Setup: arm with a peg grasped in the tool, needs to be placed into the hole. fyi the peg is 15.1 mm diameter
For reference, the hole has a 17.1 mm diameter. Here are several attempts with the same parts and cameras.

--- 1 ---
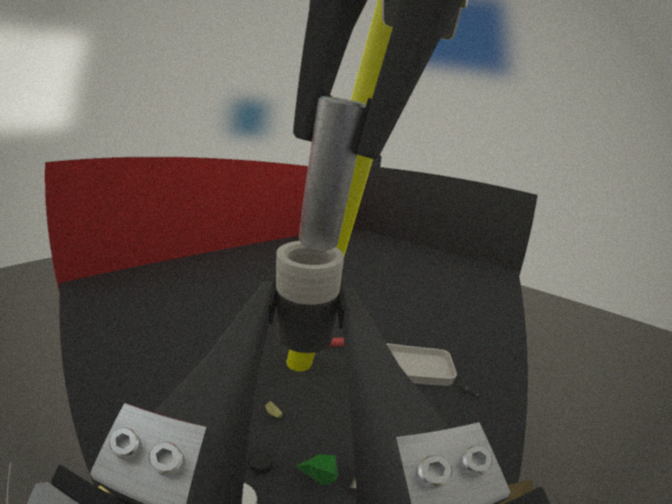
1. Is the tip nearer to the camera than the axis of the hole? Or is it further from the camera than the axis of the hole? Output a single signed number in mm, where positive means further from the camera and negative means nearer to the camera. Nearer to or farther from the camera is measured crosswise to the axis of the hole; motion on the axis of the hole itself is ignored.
3

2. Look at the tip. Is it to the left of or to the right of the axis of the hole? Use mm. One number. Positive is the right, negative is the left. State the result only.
3

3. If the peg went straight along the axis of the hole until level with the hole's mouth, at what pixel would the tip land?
(317,251)

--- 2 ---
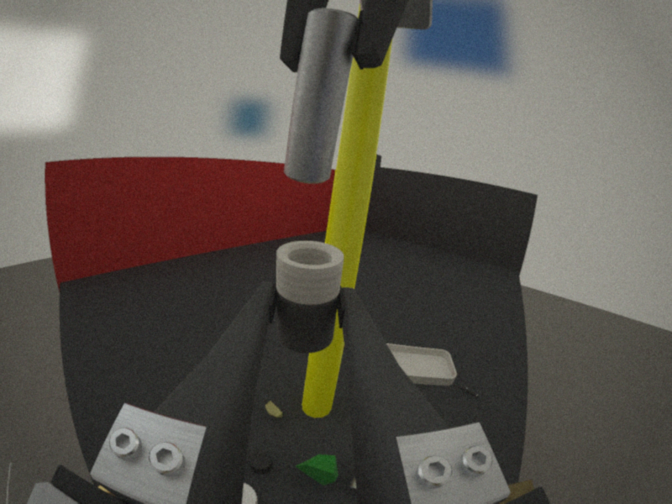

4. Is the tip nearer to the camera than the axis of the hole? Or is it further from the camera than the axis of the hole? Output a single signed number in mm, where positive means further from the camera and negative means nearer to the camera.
-5

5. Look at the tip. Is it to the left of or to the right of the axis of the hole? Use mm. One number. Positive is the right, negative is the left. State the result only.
-3

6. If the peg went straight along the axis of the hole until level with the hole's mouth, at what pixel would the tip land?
(301,258)

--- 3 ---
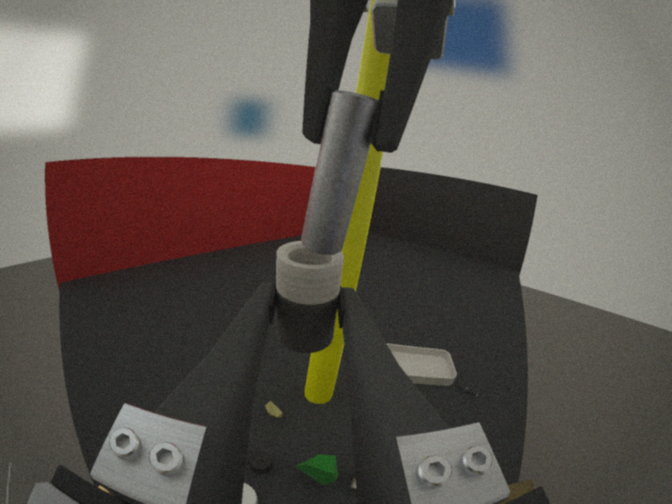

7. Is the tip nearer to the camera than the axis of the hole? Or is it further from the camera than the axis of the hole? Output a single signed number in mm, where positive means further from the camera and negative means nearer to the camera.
-4

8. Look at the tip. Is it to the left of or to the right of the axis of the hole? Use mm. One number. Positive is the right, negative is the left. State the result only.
4

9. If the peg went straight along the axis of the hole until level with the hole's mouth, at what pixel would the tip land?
(320,258)

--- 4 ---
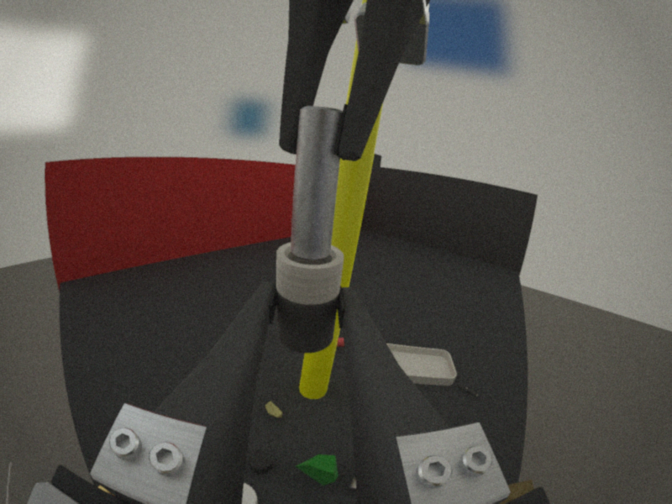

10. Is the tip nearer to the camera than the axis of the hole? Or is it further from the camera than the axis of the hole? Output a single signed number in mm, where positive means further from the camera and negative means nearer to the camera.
0

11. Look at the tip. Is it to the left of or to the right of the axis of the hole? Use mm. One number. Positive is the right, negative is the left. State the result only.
0

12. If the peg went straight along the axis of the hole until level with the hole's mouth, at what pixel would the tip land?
(310,253)

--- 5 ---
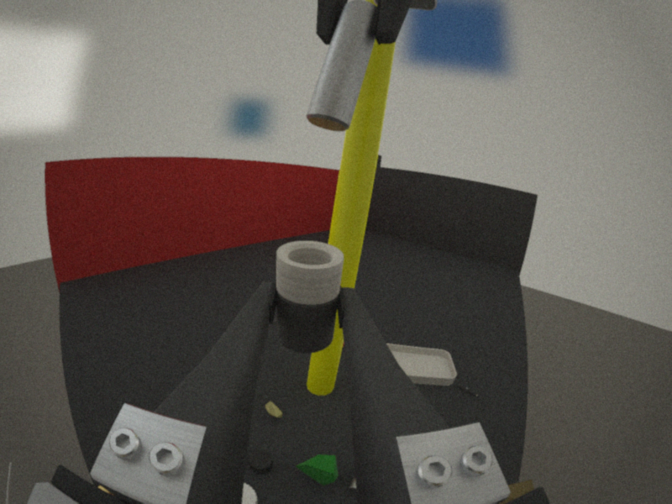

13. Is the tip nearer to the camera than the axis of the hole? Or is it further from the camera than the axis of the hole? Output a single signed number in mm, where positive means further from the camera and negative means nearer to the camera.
-1

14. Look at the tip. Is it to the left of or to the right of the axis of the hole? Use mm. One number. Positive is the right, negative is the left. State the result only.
2

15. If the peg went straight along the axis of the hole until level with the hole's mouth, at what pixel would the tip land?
(315,254)

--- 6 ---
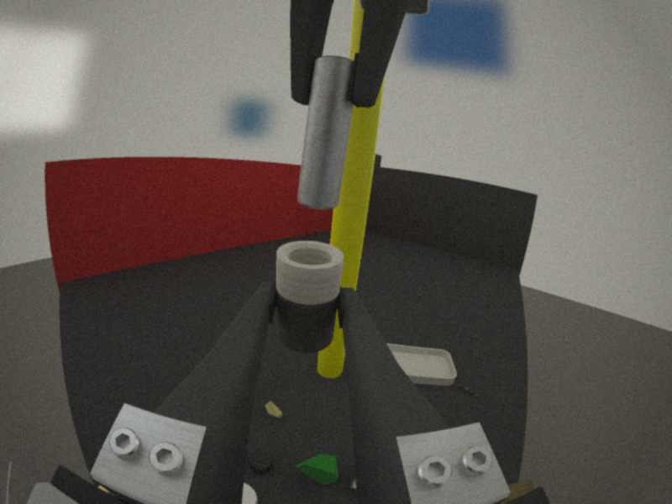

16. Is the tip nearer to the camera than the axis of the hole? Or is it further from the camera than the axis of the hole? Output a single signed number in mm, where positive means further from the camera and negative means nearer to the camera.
2

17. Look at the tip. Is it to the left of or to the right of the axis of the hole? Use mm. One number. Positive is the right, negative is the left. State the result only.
1

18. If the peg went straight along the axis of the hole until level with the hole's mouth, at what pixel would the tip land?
(313,251)

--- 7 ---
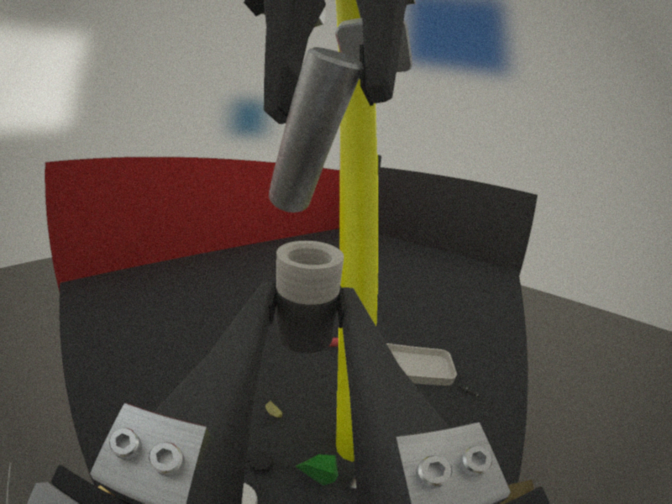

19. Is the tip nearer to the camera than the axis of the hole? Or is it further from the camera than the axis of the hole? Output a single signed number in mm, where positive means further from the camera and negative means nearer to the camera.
2

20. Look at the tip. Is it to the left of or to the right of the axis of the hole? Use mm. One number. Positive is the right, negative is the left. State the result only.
-9

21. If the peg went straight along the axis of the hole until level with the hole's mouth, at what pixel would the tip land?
(286,250)

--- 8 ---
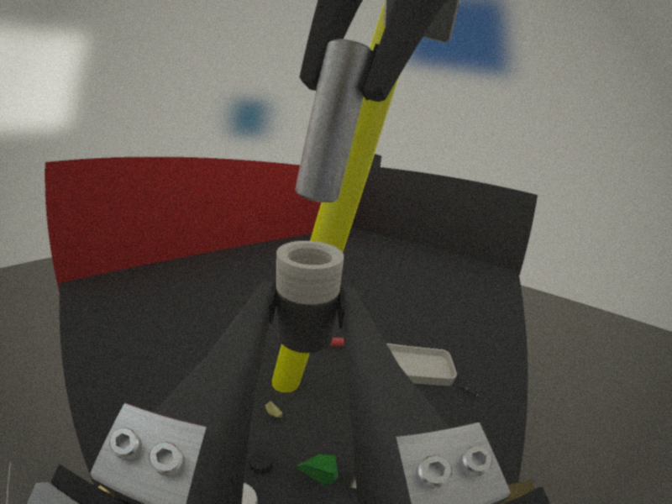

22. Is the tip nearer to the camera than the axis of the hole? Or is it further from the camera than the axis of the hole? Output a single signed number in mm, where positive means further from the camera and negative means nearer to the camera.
-3

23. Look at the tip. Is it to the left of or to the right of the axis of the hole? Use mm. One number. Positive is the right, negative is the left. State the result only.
1

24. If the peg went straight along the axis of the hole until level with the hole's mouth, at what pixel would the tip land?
(311,256)
